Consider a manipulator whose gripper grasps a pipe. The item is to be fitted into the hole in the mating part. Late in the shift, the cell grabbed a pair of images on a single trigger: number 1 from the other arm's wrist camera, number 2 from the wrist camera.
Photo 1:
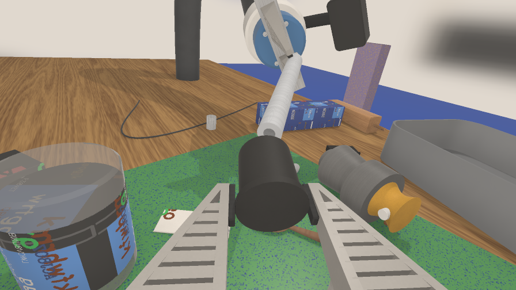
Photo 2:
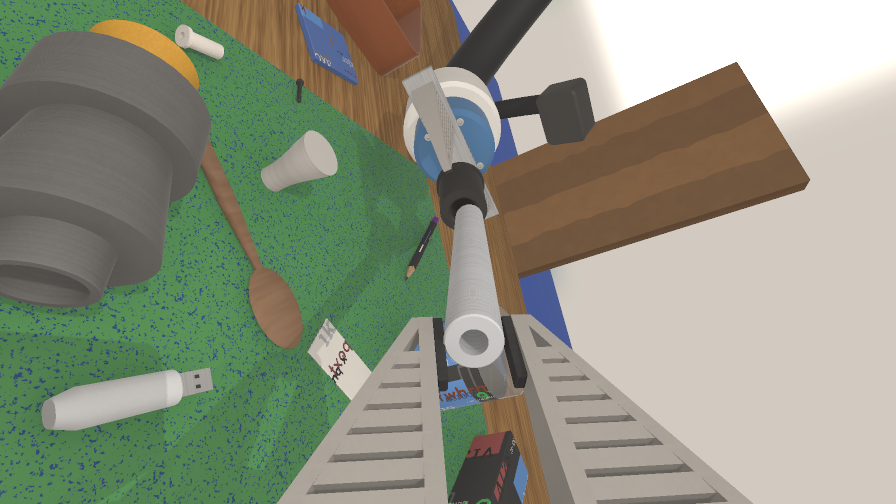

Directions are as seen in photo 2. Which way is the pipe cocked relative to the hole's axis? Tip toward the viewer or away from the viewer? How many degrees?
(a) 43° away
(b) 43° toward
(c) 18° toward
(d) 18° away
d
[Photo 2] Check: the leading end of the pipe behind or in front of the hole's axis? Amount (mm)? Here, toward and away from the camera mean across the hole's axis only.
In front, 5 mm
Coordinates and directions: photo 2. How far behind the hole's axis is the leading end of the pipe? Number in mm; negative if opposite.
-5
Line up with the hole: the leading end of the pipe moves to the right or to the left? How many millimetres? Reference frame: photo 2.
Left, 2 mm
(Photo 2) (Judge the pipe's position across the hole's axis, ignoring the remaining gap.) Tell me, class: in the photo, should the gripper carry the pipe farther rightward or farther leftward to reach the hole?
It should carry it farther leftward.
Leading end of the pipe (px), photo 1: (269, 133)
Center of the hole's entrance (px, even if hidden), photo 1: (264, 157)
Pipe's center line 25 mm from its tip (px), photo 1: (277, 110)
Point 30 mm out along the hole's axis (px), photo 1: (259, 125)
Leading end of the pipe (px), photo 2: (469, 217)
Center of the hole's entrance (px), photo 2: (463, 210)
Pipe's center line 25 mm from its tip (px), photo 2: (469, 231)
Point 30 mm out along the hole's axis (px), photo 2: (467, 243)
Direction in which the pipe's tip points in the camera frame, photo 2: [0.05, -0.31, 0.95]
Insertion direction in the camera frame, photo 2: [-0.03, -0.58, 0.82]
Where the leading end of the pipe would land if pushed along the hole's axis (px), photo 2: (466, 202)
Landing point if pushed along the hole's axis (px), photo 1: (272, 151)
